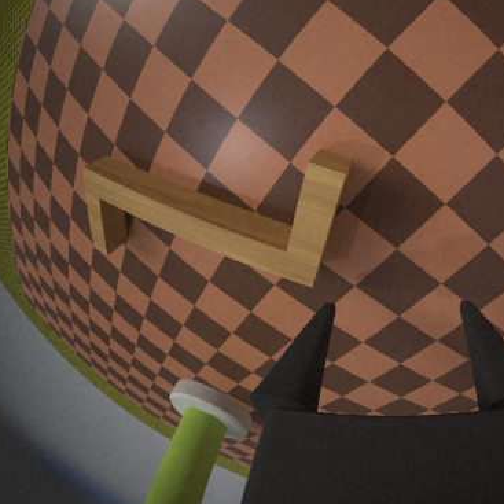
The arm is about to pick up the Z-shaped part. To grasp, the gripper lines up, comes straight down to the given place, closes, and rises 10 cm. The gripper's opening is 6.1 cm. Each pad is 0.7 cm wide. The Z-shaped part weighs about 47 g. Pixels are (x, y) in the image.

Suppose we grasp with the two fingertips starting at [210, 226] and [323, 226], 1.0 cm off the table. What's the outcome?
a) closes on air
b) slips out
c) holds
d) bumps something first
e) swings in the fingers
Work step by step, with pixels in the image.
Way in: a finger hits the Z-shaped part at [196, 231].
Answer: d
